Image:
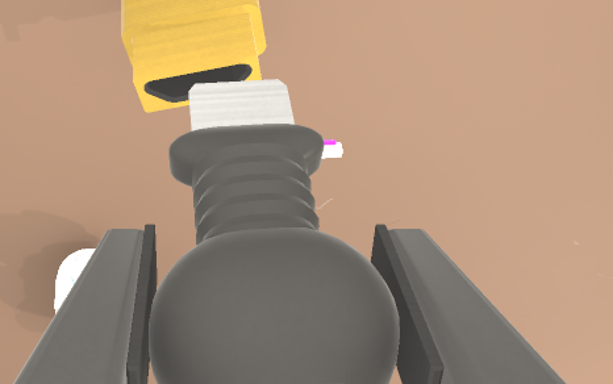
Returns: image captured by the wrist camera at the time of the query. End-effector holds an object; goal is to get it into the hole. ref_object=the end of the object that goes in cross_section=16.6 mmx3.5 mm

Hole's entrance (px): (199, 85)
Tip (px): (236, 87)
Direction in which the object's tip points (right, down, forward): [-0.07, -0.76, 0.65]
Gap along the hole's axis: 6.2 mm
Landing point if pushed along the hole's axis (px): (232, 62)

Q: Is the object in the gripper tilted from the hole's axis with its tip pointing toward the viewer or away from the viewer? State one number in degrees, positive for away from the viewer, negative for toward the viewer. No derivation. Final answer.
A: 1

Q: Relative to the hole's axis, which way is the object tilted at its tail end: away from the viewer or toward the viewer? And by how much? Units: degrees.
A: Toward, 1°

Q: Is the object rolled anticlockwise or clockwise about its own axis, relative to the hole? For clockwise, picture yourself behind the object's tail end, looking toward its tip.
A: Clockwise

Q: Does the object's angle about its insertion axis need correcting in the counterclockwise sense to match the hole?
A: Yes.

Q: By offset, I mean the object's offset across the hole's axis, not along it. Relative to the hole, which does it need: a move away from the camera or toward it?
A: away

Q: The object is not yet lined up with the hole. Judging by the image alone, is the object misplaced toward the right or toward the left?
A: Toward the right
